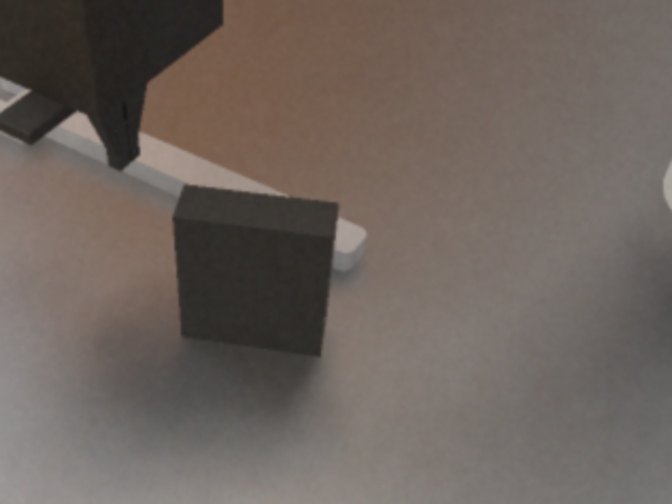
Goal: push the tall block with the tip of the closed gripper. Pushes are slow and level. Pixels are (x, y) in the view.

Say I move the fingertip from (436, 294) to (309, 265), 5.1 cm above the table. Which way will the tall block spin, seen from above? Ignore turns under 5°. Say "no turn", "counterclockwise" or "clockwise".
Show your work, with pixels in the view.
In the view, it goes mostly left.
The center of mass is at (255, 274). Projected to the push's height, it's at (255, 252).
The push's line passes through the center of mass.
Pushing left, through the center of mass, slides it with almost no turn.
Answer: no turn
